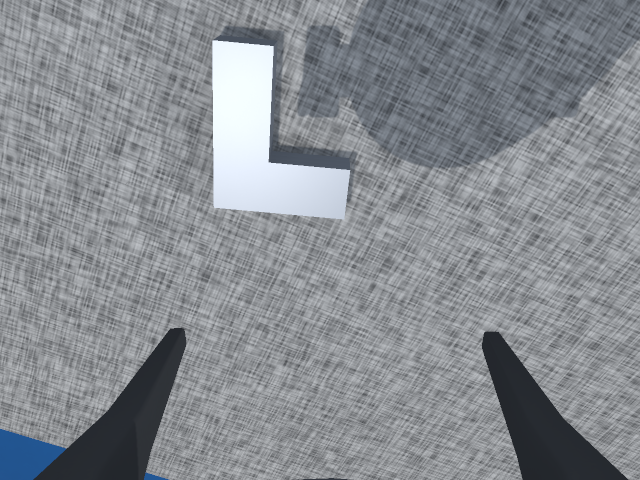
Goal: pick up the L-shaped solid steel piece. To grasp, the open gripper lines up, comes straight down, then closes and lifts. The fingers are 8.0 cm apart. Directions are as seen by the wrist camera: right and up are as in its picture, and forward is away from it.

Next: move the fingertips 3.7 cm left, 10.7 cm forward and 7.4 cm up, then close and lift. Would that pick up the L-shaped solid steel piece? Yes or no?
Yes

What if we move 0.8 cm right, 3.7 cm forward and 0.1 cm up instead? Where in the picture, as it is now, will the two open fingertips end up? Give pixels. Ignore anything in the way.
(238, 313) and (473, 316)

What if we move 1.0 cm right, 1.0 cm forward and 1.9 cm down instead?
(229, 394) and (507, 398)

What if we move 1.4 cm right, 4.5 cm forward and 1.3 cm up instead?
(258, 276) and (484, 278)

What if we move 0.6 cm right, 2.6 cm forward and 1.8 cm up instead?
(226, 264) and (477, 266)
